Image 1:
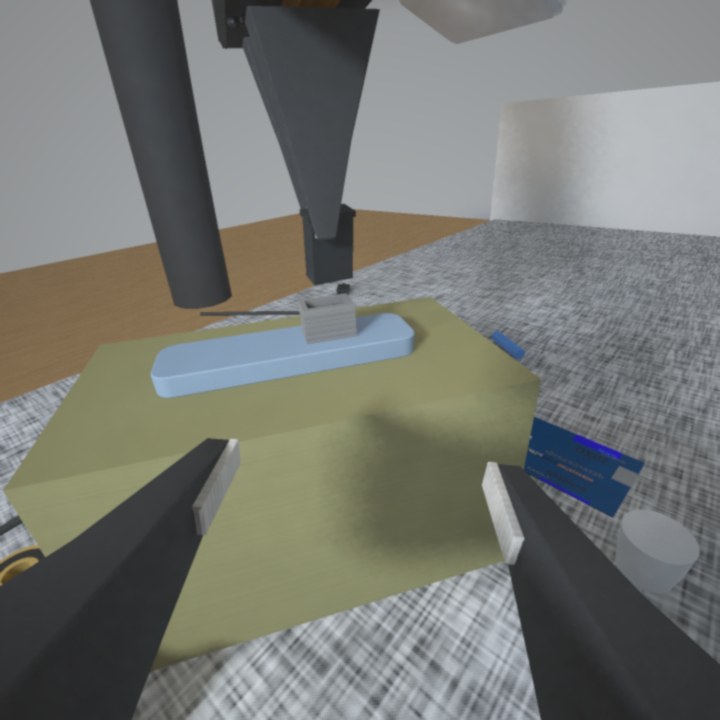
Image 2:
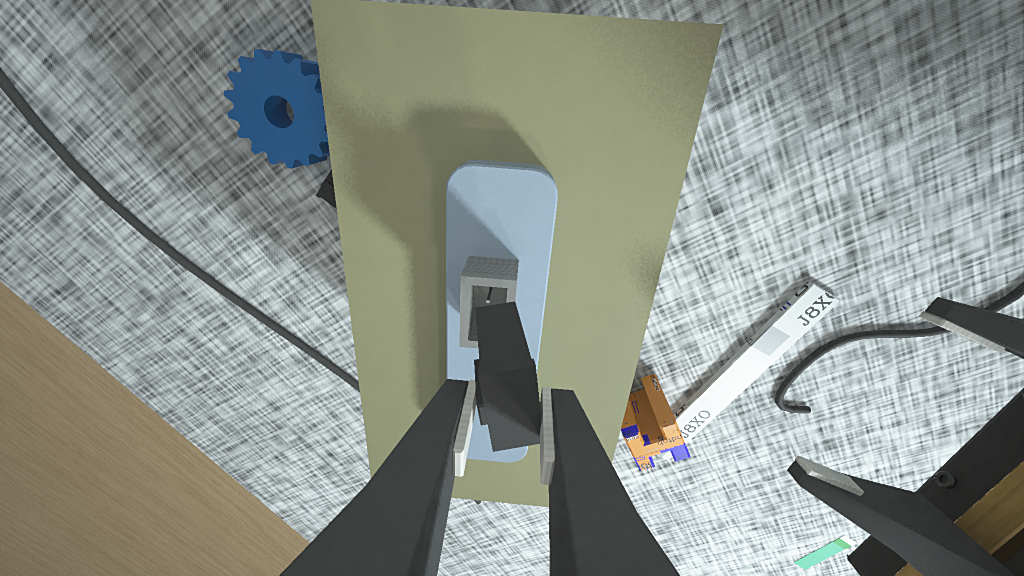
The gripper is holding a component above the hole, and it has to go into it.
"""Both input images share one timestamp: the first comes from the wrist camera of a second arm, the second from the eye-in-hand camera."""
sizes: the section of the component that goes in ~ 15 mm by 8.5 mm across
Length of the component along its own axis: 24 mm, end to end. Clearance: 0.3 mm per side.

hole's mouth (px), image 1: (325, 301)
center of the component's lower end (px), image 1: (329, 277)
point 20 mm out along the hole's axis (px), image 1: (321, 249)
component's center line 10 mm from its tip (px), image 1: (328, 251)
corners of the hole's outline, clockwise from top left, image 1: (304, 300), (342, 295), (348, 303), (307, 308)
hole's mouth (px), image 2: (486, 315)
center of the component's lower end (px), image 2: (499, 333)
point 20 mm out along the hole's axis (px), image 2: (476, 364)
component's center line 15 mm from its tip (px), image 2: (507, 376)
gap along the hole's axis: 11 mm
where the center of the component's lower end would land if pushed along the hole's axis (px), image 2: (503, 311)
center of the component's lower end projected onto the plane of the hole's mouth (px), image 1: (331, 304)
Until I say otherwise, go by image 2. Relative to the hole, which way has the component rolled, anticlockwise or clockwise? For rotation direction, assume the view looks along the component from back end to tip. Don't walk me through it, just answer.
anticlockwise
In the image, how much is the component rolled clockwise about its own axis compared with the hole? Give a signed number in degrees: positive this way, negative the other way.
-11
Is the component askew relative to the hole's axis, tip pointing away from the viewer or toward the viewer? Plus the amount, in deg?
2° away
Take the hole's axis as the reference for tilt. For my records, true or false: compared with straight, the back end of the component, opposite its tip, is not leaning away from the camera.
True
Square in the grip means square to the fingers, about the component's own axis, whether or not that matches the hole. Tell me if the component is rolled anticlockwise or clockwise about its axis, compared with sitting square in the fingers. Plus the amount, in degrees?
11° anticlockwise
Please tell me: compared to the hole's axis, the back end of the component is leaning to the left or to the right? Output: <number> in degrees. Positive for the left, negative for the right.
-9
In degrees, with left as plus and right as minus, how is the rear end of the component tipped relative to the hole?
-9°
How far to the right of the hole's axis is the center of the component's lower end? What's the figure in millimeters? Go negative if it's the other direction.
+4
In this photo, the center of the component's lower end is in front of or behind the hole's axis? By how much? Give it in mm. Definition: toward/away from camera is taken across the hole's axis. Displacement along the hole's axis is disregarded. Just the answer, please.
2 mm in front
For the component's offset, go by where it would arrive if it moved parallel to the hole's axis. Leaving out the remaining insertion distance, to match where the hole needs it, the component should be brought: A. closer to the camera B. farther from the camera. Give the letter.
B
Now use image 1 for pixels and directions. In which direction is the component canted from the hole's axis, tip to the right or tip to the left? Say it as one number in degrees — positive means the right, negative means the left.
-3
